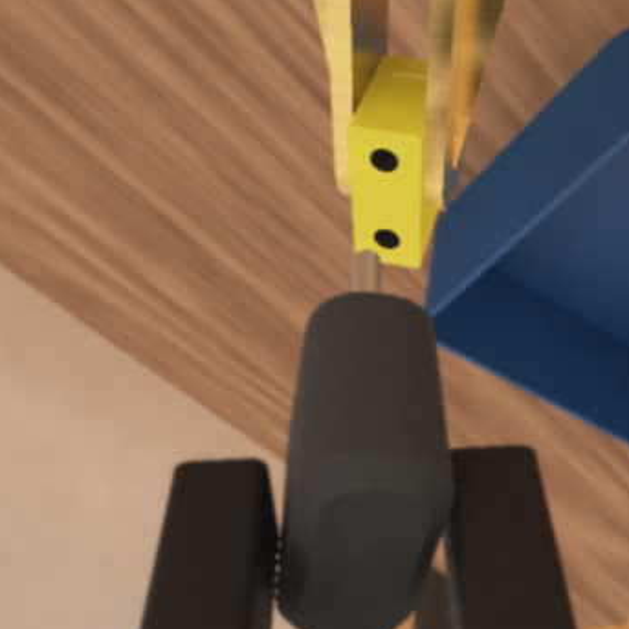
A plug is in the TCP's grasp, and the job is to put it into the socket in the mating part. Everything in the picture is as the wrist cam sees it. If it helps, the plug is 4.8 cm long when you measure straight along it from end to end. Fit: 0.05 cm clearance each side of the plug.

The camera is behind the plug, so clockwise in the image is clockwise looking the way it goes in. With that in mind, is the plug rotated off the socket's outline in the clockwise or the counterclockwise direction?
It's rotated off in the clockwise direction.

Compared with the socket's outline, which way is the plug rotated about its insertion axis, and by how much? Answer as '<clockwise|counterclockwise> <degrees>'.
clockwise 10.7
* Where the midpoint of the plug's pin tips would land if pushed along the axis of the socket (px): (393, 210)
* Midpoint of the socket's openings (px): (385, 201)

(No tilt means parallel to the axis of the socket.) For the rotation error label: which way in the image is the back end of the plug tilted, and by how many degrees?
Right, 13.7°

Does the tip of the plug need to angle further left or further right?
Further right
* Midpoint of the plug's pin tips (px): (357, 304)

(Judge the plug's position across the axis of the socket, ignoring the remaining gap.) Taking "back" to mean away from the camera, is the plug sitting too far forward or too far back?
too far back

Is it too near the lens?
No

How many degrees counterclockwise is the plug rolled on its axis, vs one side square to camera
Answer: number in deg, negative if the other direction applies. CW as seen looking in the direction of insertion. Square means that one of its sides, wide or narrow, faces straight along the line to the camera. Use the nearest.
-9.6
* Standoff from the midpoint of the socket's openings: 23.6 mm
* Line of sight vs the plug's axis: 39.8 deg

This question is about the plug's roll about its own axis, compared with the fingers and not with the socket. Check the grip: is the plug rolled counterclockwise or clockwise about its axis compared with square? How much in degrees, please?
Clockwise, 11.8 deg

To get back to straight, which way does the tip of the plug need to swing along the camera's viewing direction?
Toward the camera

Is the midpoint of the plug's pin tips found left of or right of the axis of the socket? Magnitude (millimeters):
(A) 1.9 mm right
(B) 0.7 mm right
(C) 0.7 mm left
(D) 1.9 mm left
A
